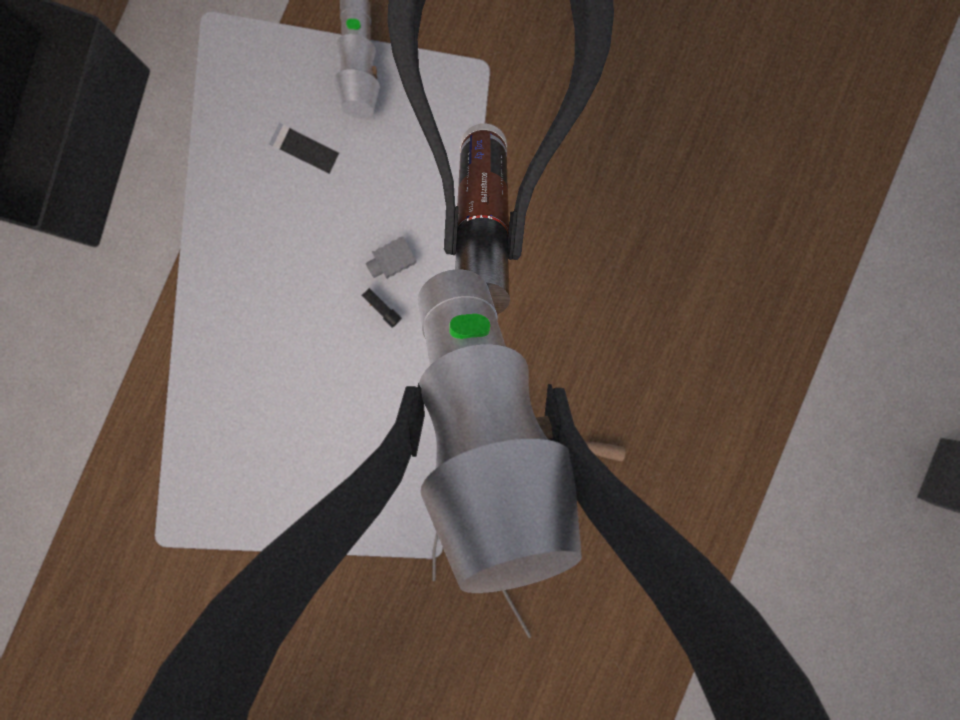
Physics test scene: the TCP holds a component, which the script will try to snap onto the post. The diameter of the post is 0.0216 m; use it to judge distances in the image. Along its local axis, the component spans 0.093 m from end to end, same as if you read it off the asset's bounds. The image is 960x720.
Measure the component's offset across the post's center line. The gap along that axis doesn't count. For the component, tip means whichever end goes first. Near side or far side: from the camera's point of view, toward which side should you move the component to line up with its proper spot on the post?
Far side
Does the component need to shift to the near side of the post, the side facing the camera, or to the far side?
far
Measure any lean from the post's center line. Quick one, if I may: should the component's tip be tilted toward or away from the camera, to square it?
Toward
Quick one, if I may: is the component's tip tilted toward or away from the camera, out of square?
Away
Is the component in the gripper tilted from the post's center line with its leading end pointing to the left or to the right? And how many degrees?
left, 12 deg
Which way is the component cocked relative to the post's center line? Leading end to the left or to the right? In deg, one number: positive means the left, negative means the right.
12
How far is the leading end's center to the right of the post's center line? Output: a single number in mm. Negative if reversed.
-10
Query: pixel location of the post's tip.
(481, 300)
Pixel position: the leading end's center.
(453, 298)
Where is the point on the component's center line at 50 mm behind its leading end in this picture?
(481, 412)
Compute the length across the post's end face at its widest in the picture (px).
57 px
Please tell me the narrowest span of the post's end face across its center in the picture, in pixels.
35 px
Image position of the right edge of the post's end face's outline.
(509, 301)
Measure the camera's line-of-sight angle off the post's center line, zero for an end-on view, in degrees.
52 deg
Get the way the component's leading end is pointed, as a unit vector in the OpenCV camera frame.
[-0.20, -0.75, 0.63]
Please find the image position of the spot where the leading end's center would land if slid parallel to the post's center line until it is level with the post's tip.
(454, 290)
